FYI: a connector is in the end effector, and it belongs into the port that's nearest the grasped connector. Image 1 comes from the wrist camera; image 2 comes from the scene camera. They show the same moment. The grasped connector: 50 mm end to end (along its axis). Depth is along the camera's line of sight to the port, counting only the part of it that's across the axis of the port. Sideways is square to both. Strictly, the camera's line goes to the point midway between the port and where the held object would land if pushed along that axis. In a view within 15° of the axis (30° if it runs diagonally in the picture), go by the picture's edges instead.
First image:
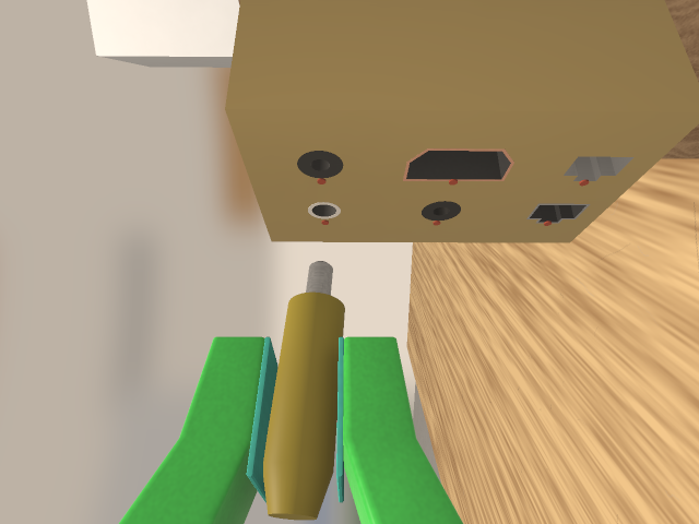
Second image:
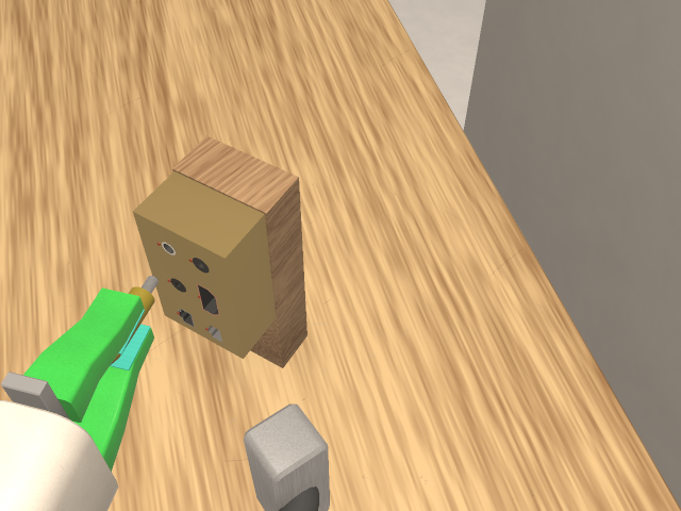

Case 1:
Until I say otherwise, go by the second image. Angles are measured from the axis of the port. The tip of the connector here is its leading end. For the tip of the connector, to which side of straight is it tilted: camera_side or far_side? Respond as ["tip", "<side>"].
["tip", "far_side"]
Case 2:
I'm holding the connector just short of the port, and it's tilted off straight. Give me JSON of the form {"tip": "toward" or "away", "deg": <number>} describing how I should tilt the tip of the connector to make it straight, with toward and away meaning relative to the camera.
{"tip": "toward", "deg": 10}
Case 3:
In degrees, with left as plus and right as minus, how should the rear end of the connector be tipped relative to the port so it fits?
+9°
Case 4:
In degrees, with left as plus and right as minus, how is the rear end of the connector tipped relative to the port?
-9°
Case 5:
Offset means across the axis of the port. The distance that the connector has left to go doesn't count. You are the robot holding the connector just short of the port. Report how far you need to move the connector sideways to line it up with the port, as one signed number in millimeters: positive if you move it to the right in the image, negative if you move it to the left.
-4.8 mm
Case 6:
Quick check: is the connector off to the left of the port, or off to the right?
It's off to the right.
